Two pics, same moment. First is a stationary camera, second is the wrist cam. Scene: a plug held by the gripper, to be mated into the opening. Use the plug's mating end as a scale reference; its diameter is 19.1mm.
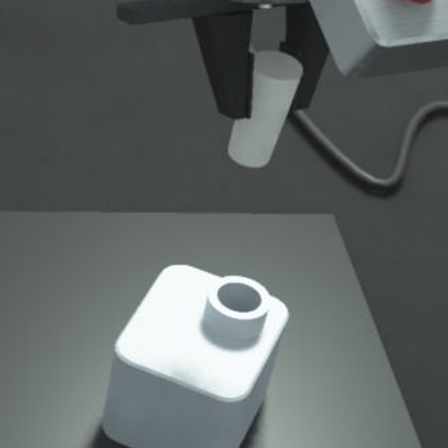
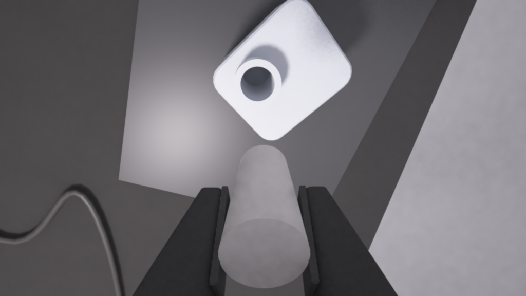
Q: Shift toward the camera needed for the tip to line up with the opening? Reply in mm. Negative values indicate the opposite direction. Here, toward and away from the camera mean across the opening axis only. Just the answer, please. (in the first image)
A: 13.4
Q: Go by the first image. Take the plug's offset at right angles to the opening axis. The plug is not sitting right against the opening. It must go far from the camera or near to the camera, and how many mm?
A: Near to the camera, by 13.4 mm.
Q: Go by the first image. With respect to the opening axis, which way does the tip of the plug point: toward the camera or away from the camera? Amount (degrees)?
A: 0°
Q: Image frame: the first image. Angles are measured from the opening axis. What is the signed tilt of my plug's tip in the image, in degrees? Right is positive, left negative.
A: -4°
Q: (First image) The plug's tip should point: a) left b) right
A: b
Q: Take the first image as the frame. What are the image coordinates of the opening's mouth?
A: (239, 297)
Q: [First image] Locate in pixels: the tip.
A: (248, 153)
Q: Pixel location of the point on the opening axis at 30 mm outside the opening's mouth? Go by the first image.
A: (252, 245)
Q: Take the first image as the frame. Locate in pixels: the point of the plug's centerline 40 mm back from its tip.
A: (274, 73)
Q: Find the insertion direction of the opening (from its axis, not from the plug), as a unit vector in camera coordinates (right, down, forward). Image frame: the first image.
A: [-0.05, 0.73, 0.68]
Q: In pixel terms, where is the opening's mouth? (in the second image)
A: (257, 84)
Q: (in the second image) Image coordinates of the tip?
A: (263, 166)
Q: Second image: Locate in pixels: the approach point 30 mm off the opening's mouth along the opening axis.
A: (259, 97)
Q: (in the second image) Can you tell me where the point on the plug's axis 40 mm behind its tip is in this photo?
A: (264, 243)
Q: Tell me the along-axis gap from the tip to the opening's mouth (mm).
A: 66.0 mm
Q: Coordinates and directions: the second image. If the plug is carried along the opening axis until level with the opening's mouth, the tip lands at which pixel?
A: (257, 113)
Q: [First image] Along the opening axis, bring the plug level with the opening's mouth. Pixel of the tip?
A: (220, 272)
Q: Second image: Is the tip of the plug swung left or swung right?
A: It's swung right.
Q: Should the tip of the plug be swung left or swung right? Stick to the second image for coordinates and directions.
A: It should be swung left.
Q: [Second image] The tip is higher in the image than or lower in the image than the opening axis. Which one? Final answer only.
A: Lower
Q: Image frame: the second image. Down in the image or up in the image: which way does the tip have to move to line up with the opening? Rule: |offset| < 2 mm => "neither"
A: Up
